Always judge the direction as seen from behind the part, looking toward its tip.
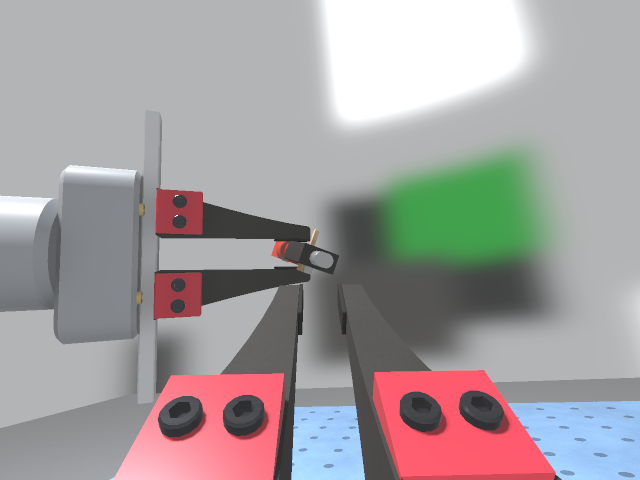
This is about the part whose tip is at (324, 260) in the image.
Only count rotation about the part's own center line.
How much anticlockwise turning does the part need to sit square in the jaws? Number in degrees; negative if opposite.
-19
